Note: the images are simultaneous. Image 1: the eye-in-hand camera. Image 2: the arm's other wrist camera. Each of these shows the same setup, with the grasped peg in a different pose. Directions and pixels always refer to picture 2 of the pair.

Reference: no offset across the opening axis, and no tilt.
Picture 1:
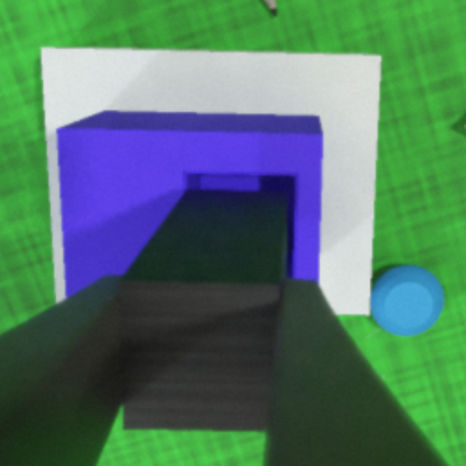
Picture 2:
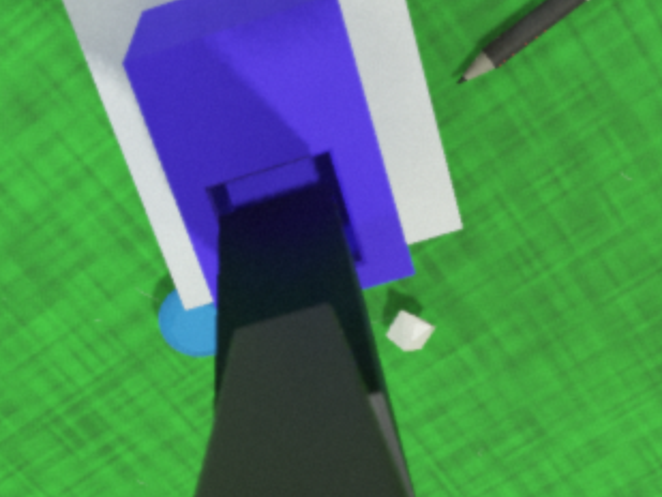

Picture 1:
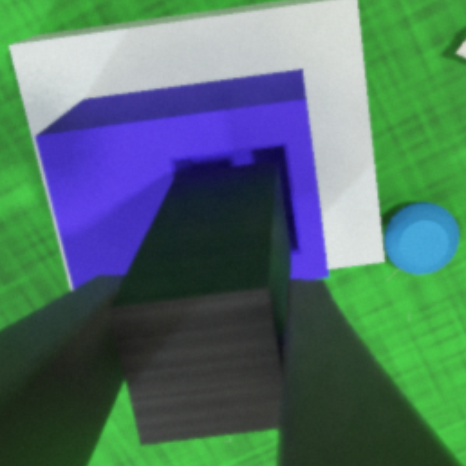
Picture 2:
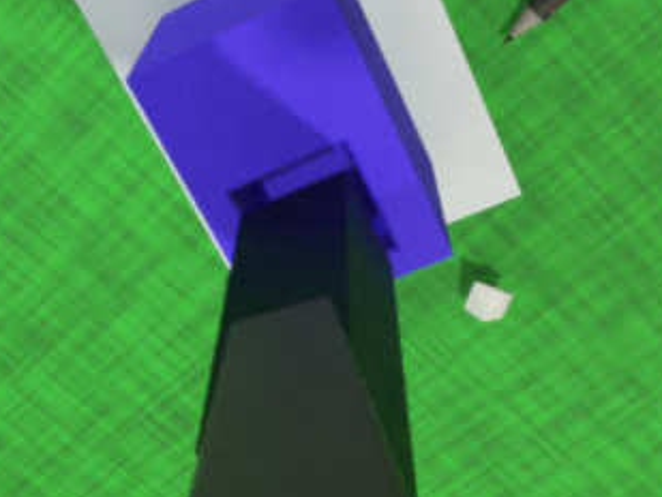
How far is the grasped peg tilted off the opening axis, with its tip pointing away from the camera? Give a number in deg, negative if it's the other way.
0
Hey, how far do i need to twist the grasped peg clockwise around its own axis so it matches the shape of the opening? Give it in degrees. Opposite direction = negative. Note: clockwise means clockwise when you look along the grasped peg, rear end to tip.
0
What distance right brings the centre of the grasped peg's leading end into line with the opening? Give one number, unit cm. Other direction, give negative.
-0.08
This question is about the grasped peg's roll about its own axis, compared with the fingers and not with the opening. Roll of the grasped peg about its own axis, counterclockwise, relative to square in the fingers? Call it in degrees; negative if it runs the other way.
9
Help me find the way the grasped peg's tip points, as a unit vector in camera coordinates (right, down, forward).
[0.08, -0.47, 0.88]

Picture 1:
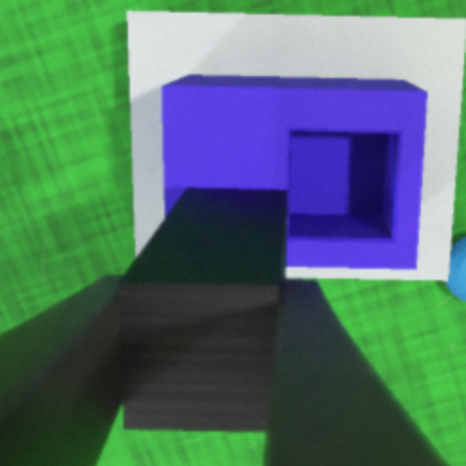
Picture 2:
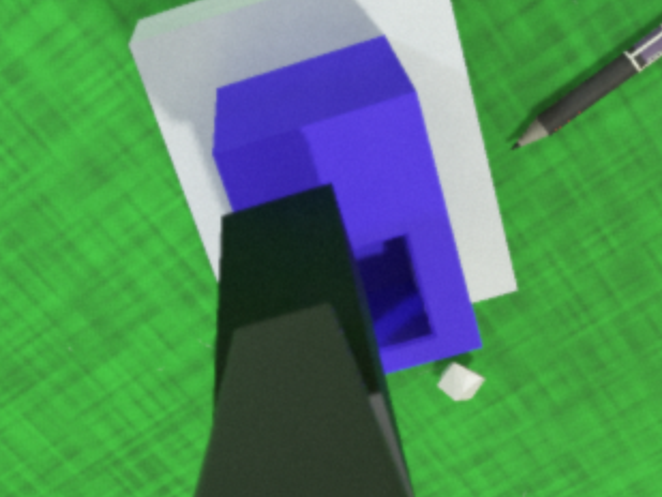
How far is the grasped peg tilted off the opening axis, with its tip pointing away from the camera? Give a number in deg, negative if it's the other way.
0
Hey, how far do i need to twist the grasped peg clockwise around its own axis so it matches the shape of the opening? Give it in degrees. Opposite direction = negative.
0
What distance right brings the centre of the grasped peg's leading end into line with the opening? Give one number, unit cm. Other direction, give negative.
1.40
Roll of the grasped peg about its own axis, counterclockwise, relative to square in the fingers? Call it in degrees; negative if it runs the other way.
0
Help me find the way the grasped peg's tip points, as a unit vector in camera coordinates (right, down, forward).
[-0.01, -0.44, 0.90]

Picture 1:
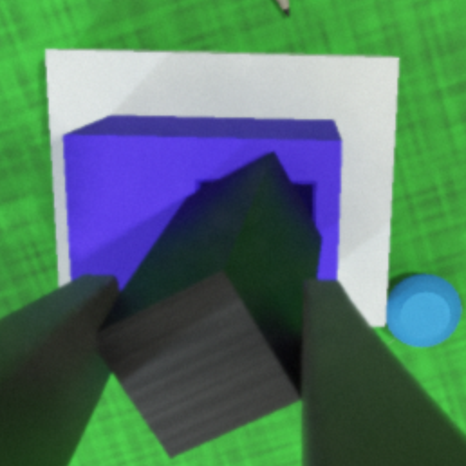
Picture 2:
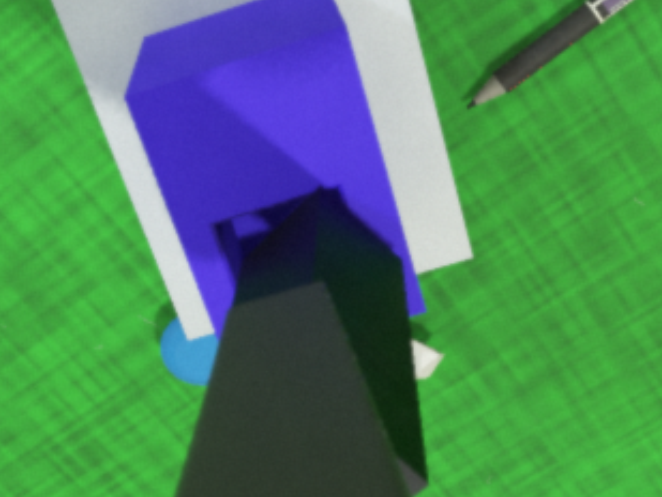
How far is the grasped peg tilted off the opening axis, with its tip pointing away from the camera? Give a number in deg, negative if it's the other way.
3
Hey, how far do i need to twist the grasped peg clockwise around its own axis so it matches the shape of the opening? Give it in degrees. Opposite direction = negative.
30
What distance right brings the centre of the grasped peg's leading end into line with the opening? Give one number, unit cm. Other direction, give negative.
-0.63
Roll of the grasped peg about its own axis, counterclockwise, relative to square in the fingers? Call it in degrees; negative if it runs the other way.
30
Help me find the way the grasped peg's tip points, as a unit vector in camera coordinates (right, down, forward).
[0.09, -0.40, 0.91]
